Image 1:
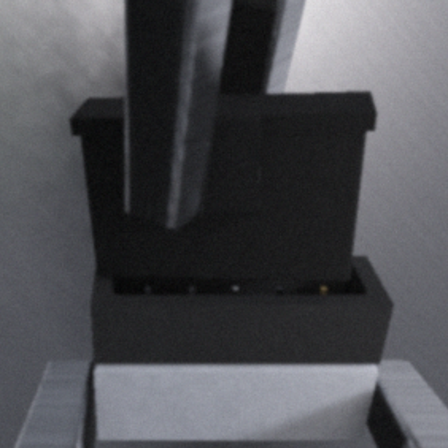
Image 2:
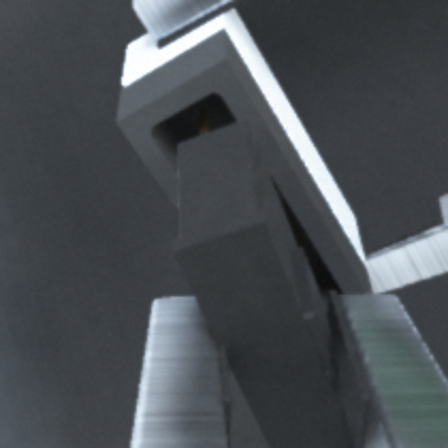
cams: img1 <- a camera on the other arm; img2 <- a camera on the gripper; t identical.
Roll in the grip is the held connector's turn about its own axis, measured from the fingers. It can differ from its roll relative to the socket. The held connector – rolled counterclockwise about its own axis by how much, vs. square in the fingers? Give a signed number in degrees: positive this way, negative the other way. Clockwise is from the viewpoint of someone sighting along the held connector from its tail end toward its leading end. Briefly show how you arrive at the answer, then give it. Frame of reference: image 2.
Across its leading end, its midline runs from (225, 255) to (292, 233)
Square in the fingers, that would run from (223, 245) to (294, 244)
So it's rolled about 21° counterclockwise
Answer: 21

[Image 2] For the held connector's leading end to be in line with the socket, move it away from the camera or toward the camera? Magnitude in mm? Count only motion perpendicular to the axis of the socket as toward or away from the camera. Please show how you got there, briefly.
Image 2: leading end at (258, 244), socket at (255, 222)
Image 1: leading end at (221, 265), socket at (236, 278)
Let g be the gap along the axis, d the offset away from image 2's camera, and s the offset to the right in image 2
s ≈ 0.2 mm
In image 2 it looks 2.7 mm out along the axis: 0.52 g + 0.85 d = 2.7
In image 1 it looks 1.7 mm out along the axis: 0.89 g + 0.13 d - 0.44 s = 1.7
Solving: g = 1.7 mm, d = 2.1 mm
Answer: Toward, 2.1 mm

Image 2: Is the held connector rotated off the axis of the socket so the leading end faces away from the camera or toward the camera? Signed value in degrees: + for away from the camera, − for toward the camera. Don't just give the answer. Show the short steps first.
If it were straight, the held connector would be seen about 33° from end-on
It's seen about 36° from end-on
Its tail end leans 36 - 33 = 3° away from the camera, so its leading end points toward the camera
Answer: -3

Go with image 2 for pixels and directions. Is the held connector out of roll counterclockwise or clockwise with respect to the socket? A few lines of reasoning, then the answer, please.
Across its leading end, its midline runs from (225, 255) to (292, 233)
Matched to the socket, that would run from (227, 260) to (290, 229)
So it's rolled about 10° clockwise
Answer: Clockwise

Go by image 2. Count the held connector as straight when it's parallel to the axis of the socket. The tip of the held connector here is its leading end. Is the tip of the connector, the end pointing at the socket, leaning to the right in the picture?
No

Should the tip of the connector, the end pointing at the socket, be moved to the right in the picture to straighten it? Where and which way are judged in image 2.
Yes

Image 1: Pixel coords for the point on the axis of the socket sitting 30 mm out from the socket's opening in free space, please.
(256, 35)

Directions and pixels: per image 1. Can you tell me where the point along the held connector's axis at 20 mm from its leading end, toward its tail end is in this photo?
(220, 112)

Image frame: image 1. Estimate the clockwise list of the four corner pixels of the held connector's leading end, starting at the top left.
(109, 249), (346, 252), (350, 282), (95, 277)

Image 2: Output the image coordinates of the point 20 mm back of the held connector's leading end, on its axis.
(274, 358)

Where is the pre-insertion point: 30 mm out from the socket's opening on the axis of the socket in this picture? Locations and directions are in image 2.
(269, 387)

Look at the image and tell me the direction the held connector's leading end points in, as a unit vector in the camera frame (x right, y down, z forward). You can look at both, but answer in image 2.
[0.00, -0.67, 0.75]

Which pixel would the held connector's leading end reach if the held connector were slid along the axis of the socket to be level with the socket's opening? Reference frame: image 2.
(257, 237)

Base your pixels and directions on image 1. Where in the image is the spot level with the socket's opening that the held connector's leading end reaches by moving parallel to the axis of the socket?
(221, 276)
